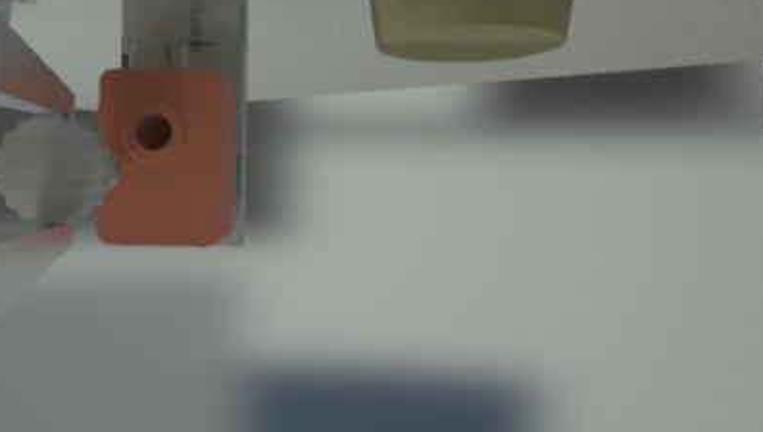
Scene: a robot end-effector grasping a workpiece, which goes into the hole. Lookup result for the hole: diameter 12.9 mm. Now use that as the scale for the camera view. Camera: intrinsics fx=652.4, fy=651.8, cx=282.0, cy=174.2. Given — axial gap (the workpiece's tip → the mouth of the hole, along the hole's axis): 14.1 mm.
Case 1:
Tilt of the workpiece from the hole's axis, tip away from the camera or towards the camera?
Away
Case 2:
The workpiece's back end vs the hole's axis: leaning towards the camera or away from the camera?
Towards
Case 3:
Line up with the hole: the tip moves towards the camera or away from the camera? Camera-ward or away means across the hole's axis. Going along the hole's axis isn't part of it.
Towards
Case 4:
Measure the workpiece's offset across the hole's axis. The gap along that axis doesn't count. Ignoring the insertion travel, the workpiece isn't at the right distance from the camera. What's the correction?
Bring it closer to the camera.
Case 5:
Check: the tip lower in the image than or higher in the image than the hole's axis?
Lower
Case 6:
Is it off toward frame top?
No
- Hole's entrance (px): [153, 132]
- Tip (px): [103, 170]
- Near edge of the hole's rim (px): [171, 134]
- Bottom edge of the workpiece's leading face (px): [100, 187]
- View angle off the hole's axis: 15°
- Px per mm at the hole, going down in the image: 2.9
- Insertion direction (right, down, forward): [0.06, 0.01, 1.00]
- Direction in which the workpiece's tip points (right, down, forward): [0.02, 0.00, 1.00]
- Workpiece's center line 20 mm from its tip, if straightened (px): [80, 169]
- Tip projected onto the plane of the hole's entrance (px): [117, 170]
